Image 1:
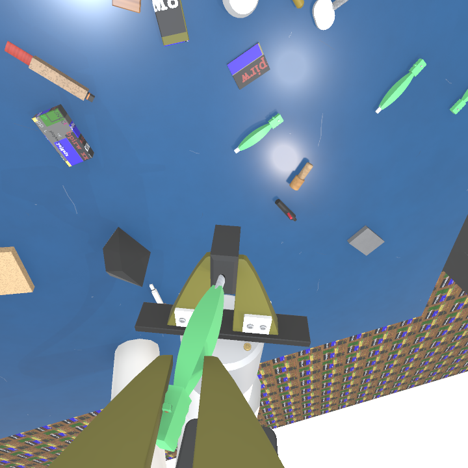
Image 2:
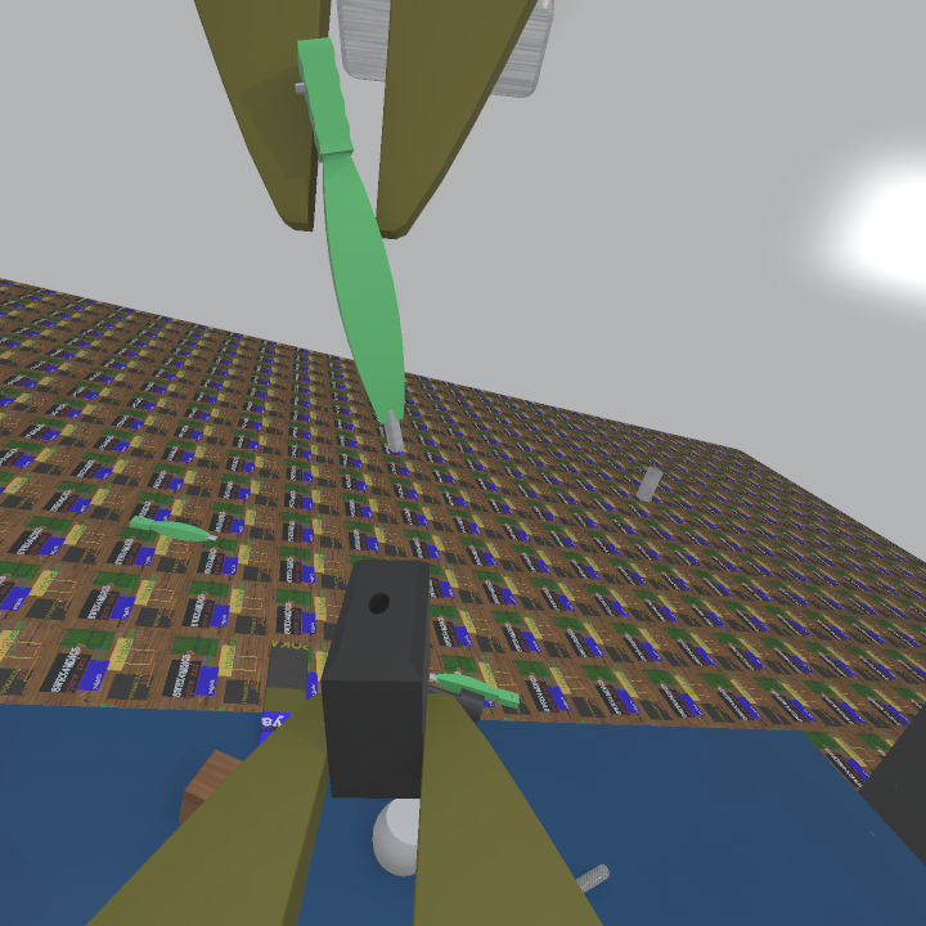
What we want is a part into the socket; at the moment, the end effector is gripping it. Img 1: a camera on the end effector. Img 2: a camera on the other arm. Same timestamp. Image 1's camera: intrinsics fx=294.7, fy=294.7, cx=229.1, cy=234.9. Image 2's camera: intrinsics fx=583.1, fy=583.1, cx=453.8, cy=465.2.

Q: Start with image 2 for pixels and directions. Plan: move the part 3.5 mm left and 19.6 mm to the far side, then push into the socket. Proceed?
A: Not yet. That move goes the wrong way. Tilt the part's rear end 10° right and 2° to the near side, pivoting on its tip. Turn it 14° clockwise, as seen from its rear end. Shift the part 3.5 mm left and 19.6 mm to the near side. Then slide it straight in.
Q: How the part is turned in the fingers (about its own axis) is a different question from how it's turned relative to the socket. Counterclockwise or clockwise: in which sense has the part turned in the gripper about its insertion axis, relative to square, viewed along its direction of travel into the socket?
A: Counterclockwise
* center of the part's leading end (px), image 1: (222, 278)
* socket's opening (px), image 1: (222, 277)
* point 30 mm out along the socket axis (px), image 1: (215, 334)
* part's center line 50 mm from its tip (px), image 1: (172, 414)
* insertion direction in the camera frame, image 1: [0.08, -0.66, 0.75]
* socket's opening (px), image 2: (379, 602)
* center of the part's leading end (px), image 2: (396, 447)
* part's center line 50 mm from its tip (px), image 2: (326, 110)
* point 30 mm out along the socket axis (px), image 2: (371, 410)
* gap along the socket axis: 17.1 mm
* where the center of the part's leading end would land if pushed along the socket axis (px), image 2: (398, 535)
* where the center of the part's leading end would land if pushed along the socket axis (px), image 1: (225, 248)
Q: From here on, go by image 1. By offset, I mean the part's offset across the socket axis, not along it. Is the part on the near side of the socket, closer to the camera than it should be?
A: Yes
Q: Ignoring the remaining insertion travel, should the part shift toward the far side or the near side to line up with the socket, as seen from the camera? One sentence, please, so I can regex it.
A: It should shift toward the far side.
